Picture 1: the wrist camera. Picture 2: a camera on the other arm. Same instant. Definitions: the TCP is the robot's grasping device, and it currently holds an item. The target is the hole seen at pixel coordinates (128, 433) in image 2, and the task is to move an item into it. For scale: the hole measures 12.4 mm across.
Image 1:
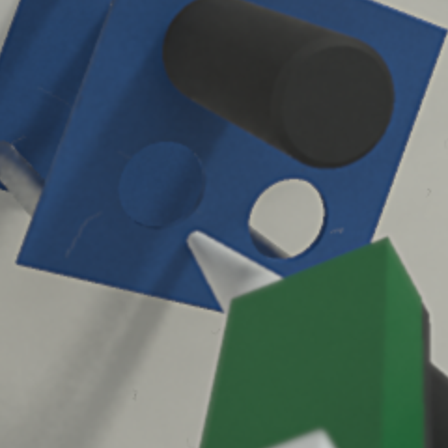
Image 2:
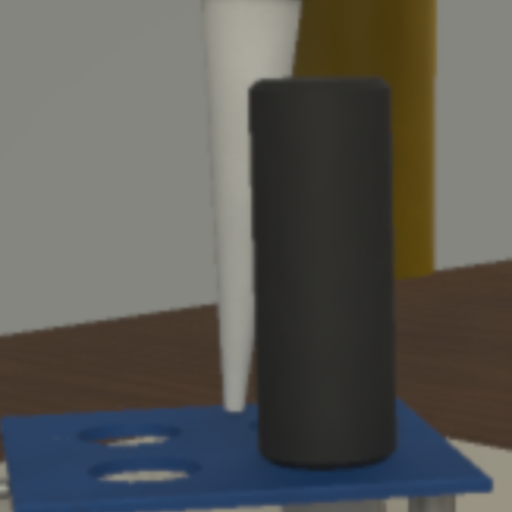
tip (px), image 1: (196, 240)
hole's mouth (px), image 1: (289, 220)
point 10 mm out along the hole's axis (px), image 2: (125, 349)
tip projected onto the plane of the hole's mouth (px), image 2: (234, 418)
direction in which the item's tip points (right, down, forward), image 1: [-0.41, -0.12, 0.90]
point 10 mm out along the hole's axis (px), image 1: (316, 239)
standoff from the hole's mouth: 1.1 mm
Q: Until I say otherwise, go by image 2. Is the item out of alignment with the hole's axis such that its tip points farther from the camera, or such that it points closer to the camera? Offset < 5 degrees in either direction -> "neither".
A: neither
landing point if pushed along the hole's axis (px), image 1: (193, 237)
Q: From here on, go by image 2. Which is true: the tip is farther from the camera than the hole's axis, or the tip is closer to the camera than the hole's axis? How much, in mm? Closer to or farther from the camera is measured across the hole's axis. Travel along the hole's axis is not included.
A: 7.2 mm farther
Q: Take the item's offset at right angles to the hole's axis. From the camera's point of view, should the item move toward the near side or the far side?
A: Toward the near side.
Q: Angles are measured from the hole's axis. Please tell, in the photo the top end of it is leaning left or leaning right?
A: right
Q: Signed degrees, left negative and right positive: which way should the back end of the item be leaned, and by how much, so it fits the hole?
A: -4.2°
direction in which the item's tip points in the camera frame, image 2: [-0.05, 0.98, 0.18]
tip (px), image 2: (233, 409)
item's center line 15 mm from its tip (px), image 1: (225, 270)
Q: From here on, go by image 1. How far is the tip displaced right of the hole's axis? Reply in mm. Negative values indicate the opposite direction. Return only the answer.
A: -14.5
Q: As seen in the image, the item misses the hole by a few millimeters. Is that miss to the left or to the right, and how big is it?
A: To the left, 14.5 mm
